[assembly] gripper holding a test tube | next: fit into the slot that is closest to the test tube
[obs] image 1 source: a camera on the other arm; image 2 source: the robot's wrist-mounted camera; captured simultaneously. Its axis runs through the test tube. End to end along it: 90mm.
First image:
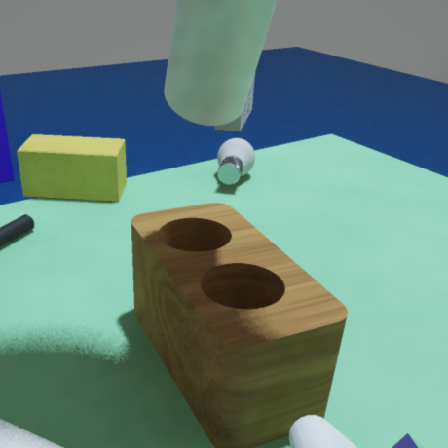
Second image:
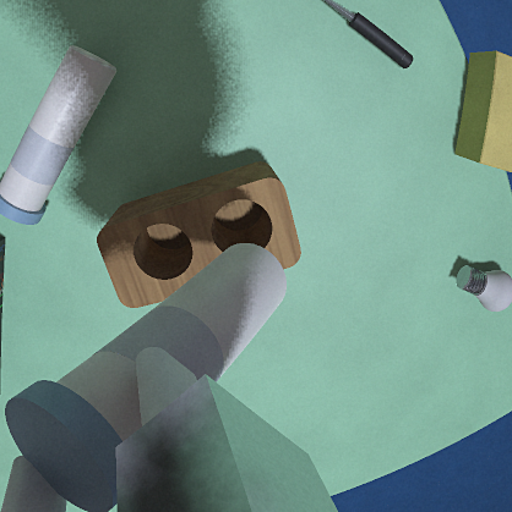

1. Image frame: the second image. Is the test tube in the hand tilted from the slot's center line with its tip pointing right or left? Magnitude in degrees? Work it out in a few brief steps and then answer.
Tip at (251,277)
50 mm back along its center line: (168,360)
If it were straight, that would be at (263,363)
The difference has a component of 96.9 px left
At about 4.09 px/mm, that's 96.9 / 4.09 = 23.7 mm
Its back end leans asin(23.7 / 50) = 28° that way, so its tip points right
Answer: 28 deg right
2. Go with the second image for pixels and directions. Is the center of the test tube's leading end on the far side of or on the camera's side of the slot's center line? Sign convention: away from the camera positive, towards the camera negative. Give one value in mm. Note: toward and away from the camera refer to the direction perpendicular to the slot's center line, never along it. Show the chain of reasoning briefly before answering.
The second image: tip at (251,277), slot at (242,229)
The first image: tip at (204,97), slot at (195,233)
Let g be the gap along the axis, d the offset away from the second image's camera, and s the offset to the right in the second image
s ≈ 0.7 mm
In the second image it looks 16.4 mm out along the axis: 0.31 g + 0.95 d - 0.01 s = 16.4
In the first image it looks 42.7 mm out along the axis: 0.89 g + 0.15 d + 0.44 s = 42.7
Solving: g = 47.3 mm, d = 1.8 mm
Answer: +1.8
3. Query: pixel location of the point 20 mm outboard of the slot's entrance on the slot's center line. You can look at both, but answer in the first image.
(196,181)
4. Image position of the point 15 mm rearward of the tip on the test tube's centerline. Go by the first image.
(213,57)
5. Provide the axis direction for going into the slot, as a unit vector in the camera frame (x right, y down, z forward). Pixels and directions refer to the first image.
[-0.04, 0.83, 0.55]
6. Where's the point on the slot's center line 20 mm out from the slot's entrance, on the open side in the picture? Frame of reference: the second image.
(244,245)
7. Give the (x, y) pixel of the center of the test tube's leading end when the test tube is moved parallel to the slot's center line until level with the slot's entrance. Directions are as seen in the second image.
(244,233)
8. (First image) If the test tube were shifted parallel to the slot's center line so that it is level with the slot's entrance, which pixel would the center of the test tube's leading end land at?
(199,232)
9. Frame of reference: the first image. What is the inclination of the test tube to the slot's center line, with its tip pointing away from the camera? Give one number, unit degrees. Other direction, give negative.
+27
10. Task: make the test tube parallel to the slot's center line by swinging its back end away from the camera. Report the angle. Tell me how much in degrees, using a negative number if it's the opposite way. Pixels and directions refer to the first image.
+27
